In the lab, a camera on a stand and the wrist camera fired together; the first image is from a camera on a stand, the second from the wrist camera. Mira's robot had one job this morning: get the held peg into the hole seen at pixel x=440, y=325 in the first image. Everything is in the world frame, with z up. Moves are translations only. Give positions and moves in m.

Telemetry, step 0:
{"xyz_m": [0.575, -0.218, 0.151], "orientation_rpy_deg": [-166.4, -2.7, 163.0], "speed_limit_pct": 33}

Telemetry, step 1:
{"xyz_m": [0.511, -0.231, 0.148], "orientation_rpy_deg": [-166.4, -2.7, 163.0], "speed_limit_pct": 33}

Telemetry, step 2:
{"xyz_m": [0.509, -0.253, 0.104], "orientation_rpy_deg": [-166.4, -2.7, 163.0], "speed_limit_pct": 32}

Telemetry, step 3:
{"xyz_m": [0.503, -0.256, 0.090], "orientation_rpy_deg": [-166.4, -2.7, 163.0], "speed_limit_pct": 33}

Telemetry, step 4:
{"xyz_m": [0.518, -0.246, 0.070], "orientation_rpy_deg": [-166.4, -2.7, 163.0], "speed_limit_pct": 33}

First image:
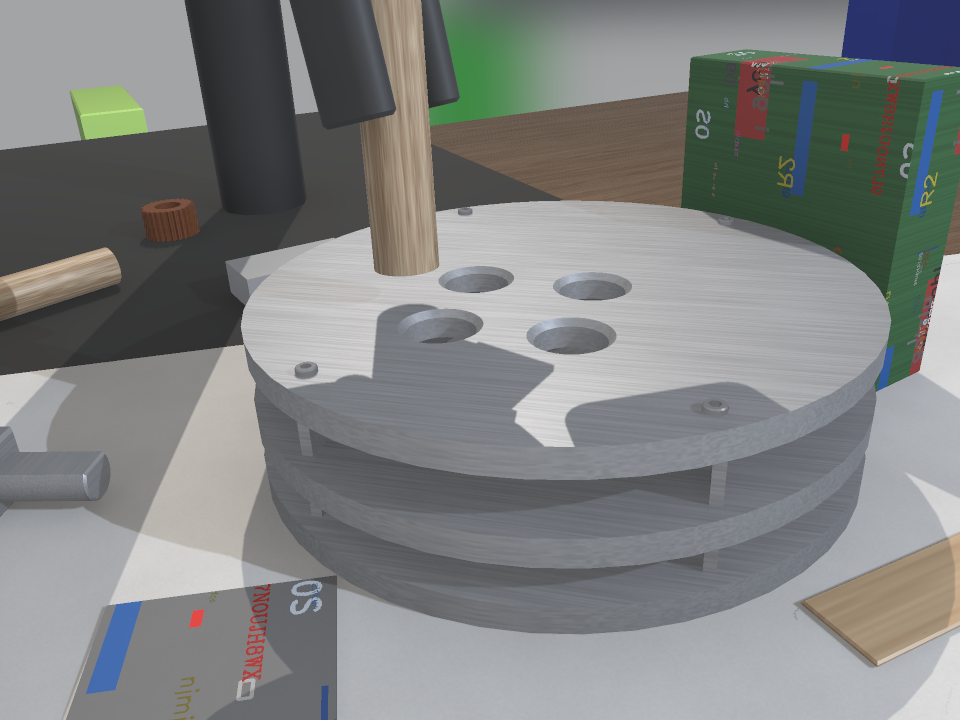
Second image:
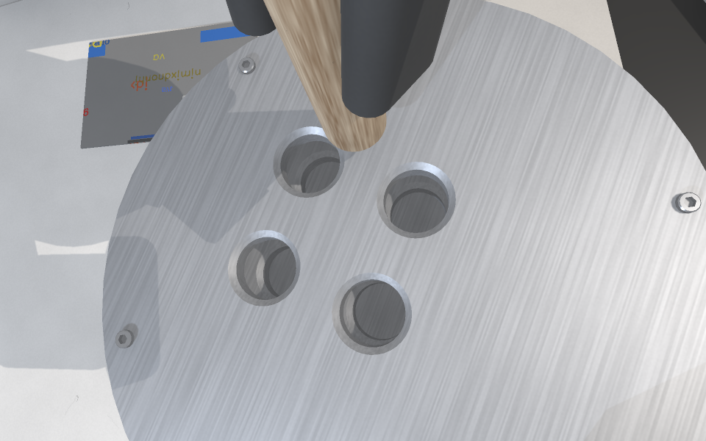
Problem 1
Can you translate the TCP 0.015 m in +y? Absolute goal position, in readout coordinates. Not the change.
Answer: [0.518, -0.231, 0.070]

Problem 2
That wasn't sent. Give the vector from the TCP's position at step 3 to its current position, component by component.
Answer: [0.015, 0.010, -0.020]
